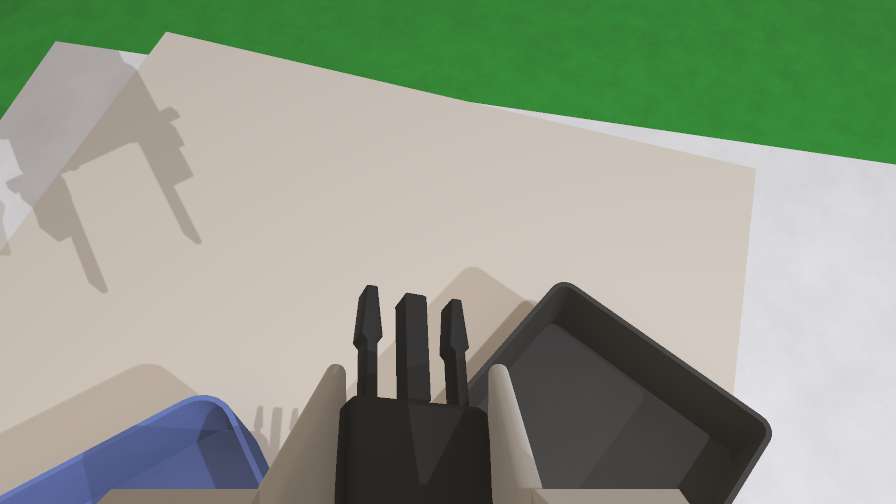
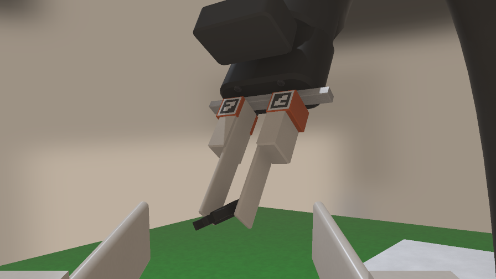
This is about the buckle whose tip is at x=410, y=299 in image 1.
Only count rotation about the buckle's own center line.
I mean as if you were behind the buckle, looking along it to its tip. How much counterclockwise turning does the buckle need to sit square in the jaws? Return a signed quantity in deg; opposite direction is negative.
24
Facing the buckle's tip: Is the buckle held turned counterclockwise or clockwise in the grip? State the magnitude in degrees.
counterclockwise, 24°
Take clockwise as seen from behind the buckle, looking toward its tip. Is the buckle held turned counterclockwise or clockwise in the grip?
clockwise
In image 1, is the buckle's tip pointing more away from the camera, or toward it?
away
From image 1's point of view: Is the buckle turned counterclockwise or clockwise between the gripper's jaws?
clockwise
